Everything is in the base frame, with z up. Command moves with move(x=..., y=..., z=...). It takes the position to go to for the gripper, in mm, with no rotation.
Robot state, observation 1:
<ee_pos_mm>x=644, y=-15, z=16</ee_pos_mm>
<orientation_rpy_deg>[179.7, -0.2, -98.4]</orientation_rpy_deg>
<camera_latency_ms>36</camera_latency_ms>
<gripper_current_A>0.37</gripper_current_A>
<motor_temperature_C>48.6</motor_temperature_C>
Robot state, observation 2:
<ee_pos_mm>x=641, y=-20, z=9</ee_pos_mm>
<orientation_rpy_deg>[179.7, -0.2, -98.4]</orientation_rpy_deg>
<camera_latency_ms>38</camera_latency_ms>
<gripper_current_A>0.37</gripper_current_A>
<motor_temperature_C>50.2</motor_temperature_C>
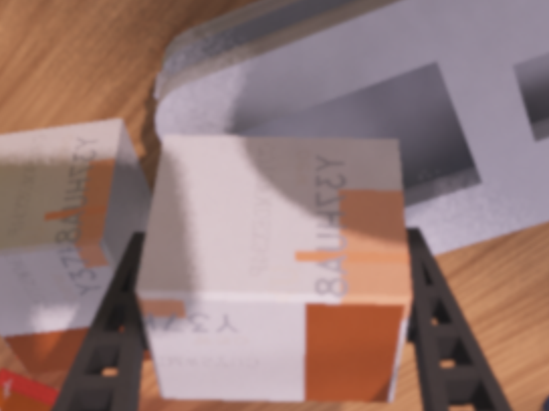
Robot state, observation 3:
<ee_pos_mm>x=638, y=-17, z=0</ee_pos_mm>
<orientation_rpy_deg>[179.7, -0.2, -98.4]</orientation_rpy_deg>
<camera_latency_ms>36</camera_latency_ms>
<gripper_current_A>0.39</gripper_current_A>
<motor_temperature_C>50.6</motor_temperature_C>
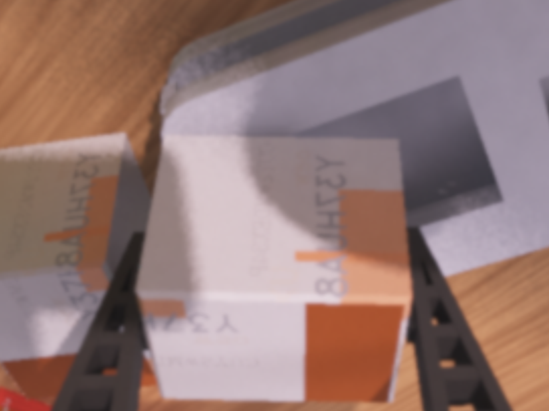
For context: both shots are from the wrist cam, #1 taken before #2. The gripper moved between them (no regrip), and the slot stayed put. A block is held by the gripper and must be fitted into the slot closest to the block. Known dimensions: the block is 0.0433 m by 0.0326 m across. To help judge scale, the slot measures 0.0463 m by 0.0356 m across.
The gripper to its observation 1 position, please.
move(x=644, y=-15, z=16)
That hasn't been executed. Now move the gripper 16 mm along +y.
move(x=638, y=-1, z=0)
